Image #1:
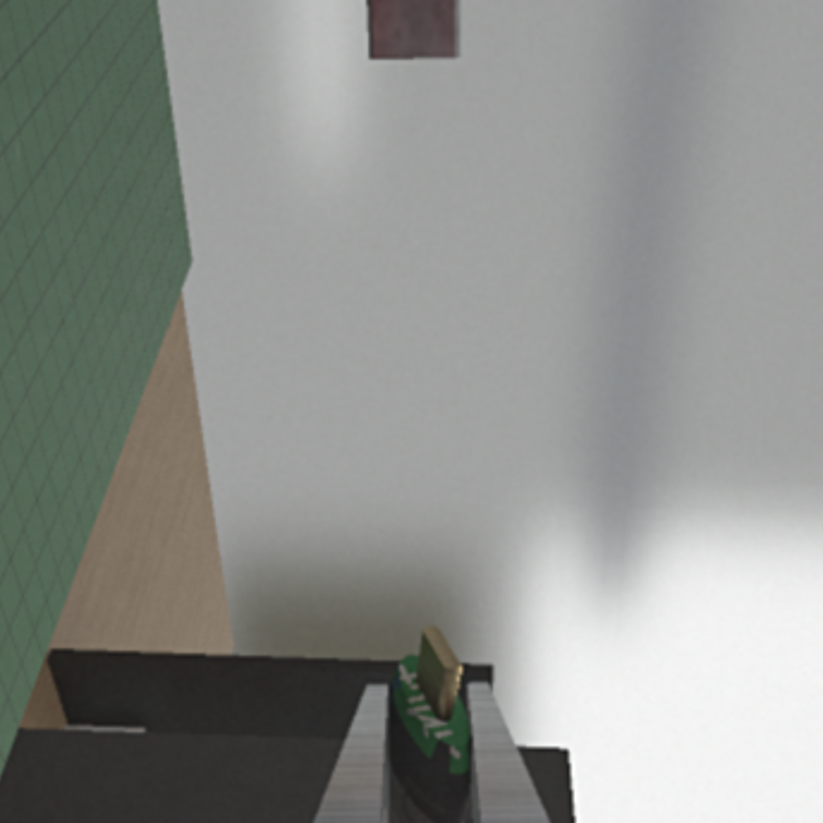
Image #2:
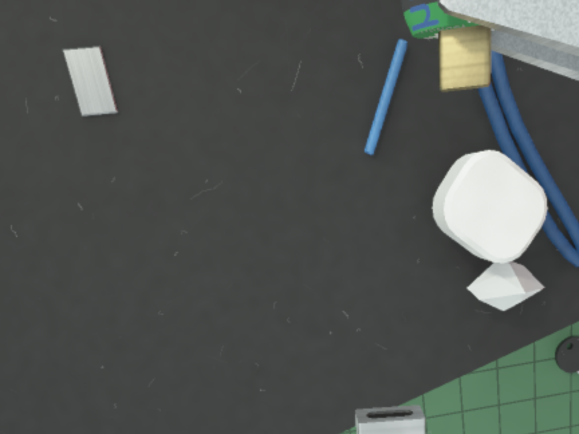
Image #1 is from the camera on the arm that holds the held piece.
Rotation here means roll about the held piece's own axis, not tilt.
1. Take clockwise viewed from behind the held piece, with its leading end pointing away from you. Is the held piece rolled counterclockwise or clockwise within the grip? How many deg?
Clockwise, 21°
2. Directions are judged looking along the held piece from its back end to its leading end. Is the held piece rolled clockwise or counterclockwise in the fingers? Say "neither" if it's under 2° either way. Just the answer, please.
Clockwise
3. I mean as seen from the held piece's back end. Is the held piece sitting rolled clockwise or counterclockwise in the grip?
Clockwise
